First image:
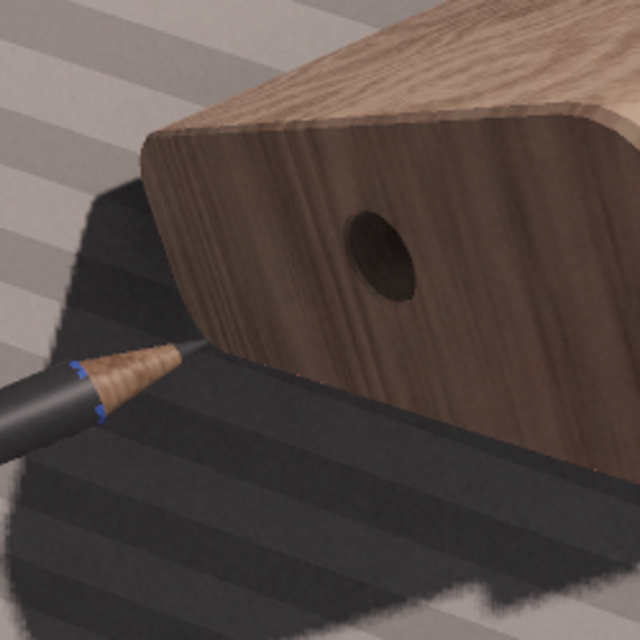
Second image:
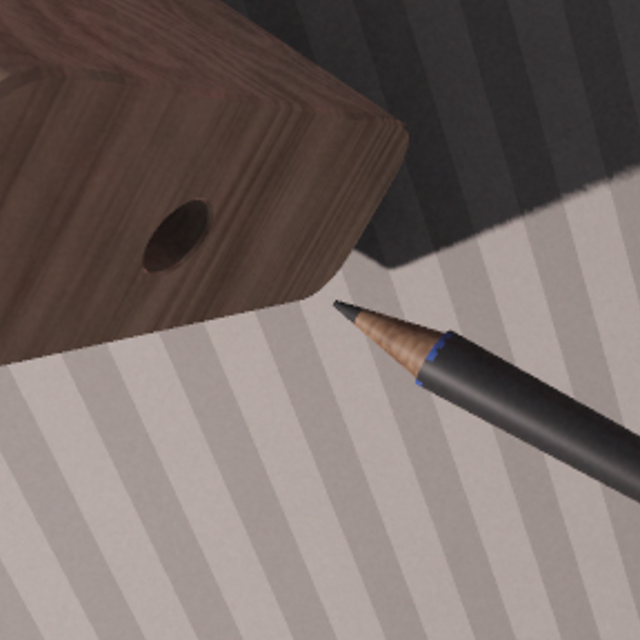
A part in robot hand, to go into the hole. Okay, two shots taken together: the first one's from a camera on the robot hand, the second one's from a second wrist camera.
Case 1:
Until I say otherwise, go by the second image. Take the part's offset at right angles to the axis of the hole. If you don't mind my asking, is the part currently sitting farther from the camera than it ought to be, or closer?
farther
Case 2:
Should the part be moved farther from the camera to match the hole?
No
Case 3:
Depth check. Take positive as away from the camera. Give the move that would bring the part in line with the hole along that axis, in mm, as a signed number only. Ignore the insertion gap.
-0.9
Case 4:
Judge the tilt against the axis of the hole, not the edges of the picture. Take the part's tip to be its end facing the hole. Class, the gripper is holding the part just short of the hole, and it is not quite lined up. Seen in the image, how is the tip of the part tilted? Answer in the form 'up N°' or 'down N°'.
down 2.1°
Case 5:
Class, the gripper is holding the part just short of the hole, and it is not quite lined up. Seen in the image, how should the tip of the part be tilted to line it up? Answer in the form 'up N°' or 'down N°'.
up 2.1°
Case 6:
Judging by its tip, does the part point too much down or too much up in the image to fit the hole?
down
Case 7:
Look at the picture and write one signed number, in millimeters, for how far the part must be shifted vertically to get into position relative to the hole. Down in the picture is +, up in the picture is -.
+2.7 mm
